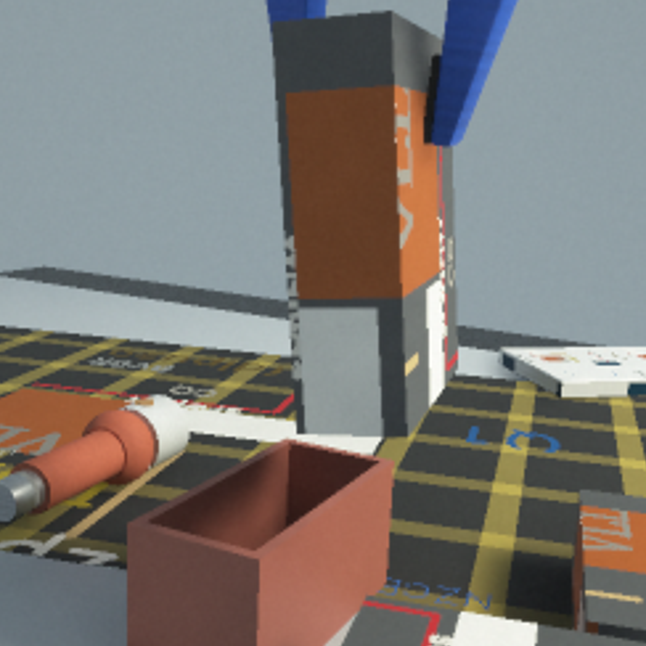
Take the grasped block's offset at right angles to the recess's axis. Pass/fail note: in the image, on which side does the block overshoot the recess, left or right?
Right

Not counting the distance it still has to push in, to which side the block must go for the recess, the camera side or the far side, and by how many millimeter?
To the far side, 6.7 mm.

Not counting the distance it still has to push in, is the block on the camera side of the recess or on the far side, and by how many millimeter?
On the camera side, 6.7 mm.

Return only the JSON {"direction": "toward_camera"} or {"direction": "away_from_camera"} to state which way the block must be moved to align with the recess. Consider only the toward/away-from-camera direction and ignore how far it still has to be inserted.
{"direction": "away_from_camera"}

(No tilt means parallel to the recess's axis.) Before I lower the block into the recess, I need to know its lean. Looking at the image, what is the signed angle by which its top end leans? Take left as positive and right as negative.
5.7°

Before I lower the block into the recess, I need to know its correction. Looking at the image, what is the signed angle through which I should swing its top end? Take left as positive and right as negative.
-5.7°
